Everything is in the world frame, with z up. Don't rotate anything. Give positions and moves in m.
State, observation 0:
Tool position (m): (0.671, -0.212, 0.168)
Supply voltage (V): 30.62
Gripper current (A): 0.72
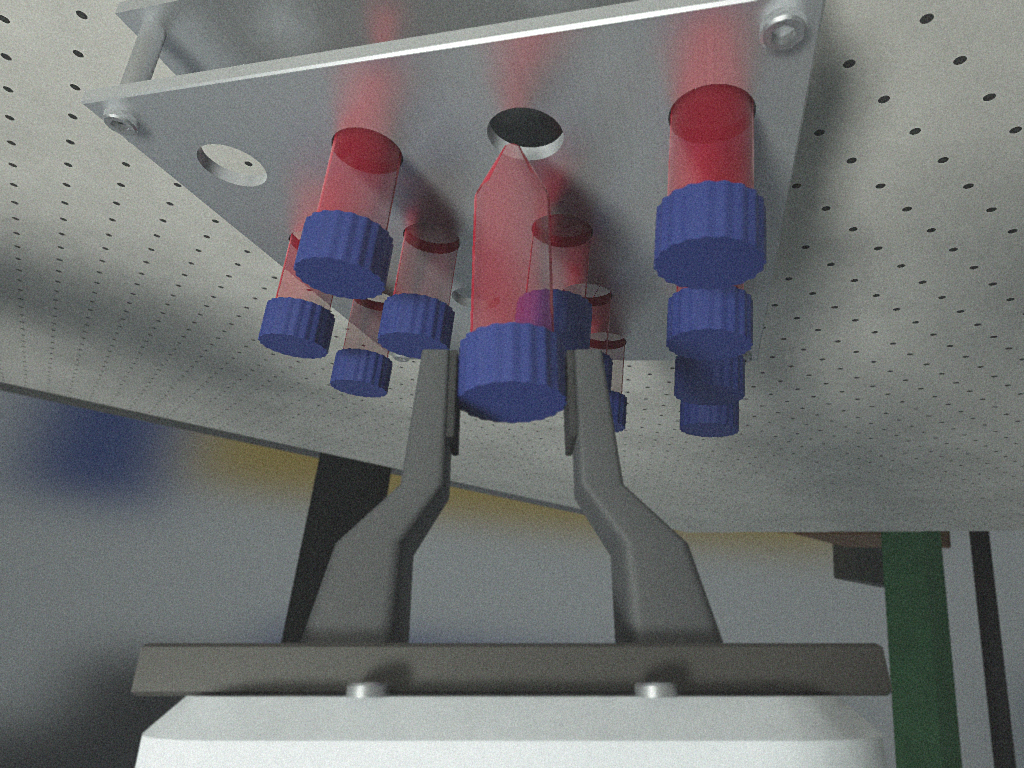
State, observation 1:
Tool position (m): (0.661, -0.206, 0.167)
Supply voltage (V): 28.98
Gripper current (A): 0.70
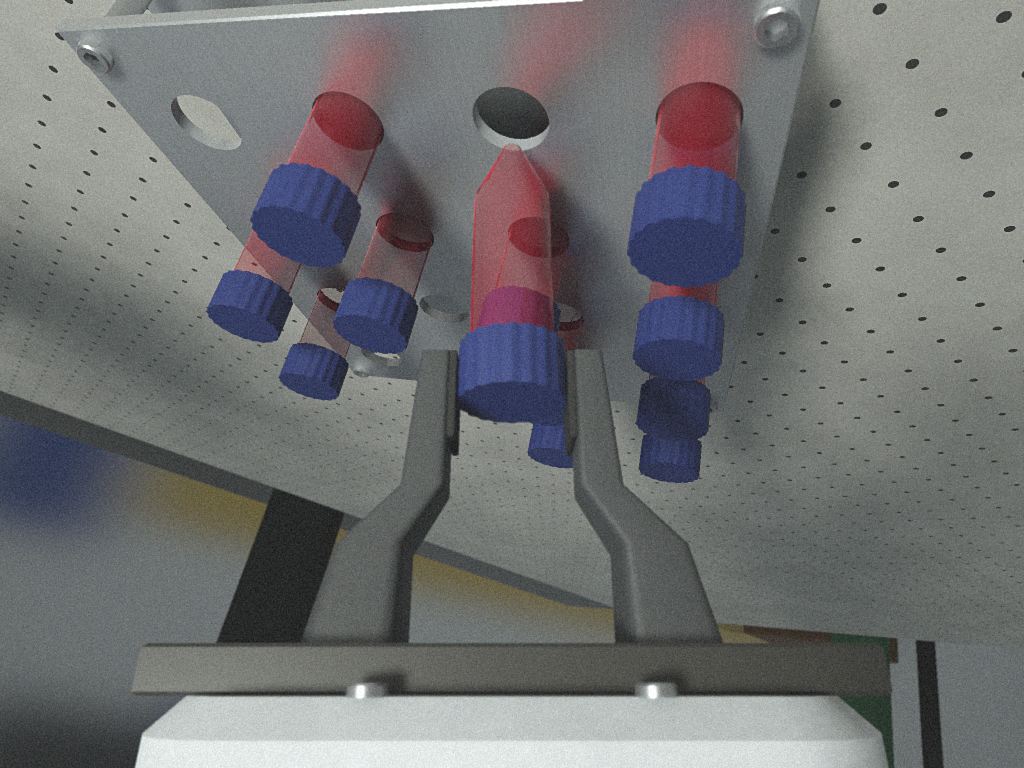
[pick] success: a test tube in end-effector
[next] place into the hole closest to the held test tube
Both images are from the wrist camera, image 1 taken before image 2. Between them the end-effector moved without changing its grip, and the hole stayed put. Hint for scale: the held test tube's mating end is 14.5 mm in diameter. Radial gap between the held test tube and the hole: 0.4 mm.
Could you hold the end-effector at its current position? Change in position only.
(0.000, 0.000, 0.000)
